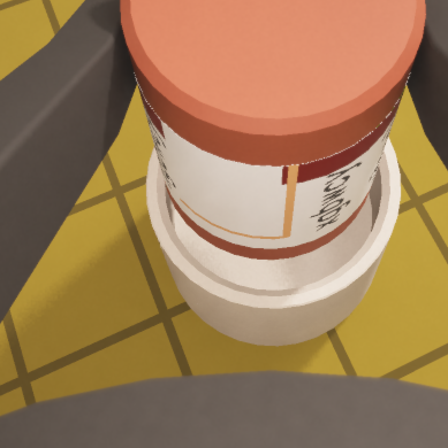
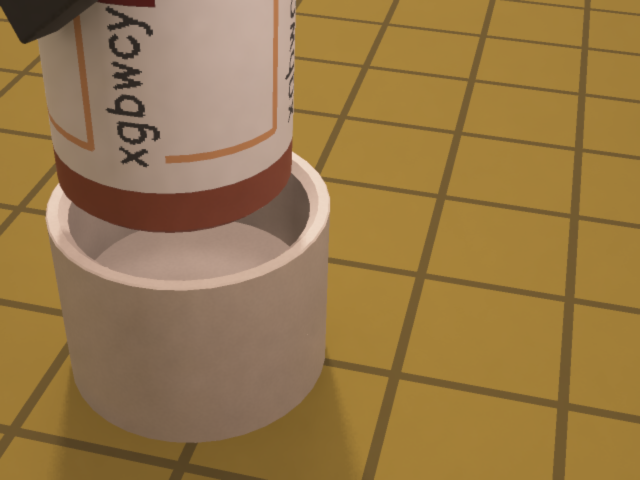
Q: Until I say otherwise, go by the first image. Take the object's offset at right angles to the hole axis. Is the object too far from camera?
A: Yes
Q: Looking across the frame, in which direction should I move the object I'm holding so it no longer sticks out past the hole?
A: To the right.
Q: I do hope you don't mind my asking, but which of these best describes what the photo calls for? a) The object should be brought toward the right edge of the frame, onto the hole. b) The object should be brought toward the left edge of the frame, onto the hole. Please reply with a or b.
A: a
